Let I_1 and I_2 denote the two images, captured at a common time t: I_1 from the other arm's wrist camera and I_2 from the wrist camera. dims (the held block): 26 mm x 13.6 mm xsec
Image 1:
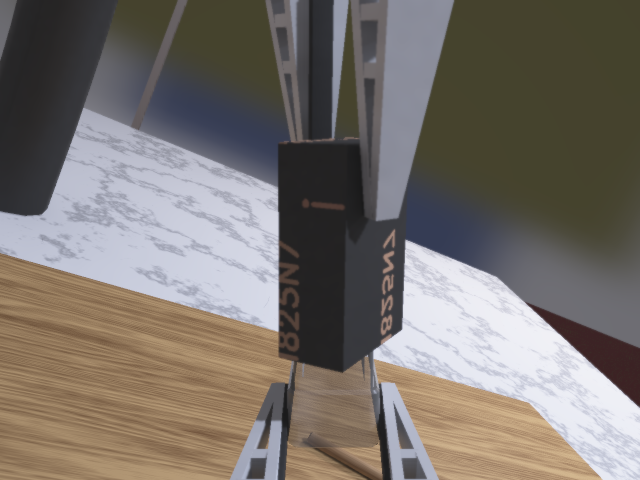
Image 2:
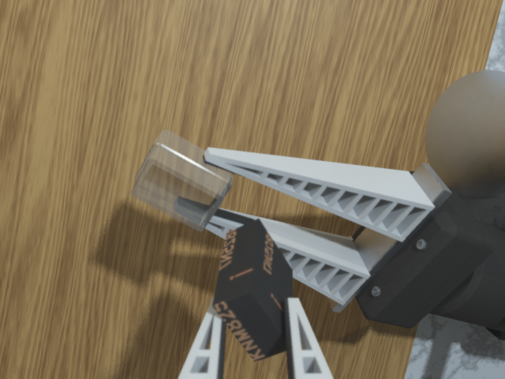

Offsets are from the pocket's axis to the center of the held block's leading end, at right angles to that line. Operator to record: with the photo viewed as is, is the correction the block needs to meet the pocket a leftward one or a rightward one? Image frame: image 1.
Leftward
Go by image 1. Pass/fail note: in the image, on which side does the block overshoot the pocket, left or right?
Right
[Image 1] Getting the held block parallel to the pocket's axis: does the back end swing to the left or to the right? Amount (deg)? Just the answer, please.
Left, 1°
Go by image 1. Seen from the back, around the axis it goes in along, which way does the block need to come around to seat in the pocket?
Counterclockwise
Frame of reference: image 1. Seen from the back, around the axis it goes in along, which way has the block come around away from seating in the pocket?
Clockwise
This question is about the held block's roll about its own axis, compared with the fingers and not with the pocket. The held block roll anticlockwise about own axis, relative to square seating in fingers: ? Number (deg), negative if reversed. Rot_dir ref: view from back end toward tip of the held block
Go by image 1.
30
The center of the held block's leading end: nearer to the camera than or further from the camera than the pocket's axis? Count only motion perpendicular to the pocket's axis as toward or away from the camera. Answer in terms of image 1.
Nearer
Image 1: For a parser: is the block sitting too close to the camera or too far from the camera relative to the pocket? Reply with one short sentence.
It is too close to the camera.
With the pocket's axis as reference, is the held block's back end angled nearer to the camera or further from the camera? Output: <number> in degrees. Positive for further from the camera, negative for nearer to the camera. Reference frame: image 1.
-1
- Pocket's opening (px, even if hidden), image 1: [333, 328]
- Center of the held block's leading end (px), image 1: [344, 343]
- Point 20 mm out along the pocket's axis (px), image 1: [333, 251]
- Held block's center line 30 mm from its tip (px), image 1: [347, 192]
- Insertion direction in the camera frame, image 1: [0.00, 0.98, 0.18]
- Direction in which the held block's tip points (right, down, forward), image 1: [-0.01, 0.98, 0.19]
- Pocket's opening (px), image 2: [176, 196]
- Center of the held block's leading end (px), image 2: [260, 251]
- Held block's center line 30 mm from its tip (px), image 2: [255, 306]
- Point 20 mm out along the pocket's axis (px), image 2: [164, 225]
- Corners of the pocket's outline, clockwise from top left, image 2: [152, 164], [217, 199], [199, 226], [136, 193]
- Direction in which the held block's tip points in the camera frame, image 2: [0.06, -0.48, 0.88]
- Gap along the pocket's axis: 8.9 mm
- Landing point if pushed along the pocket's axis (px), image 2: [261, 237]
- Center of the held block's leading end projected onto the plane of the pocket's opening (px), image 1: [344, 386]
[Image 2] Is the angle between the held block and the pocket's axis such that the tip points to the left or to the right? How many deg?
Left, 1°
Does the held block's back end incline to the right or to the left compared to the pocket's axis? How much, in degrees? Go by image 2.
Right, 1°
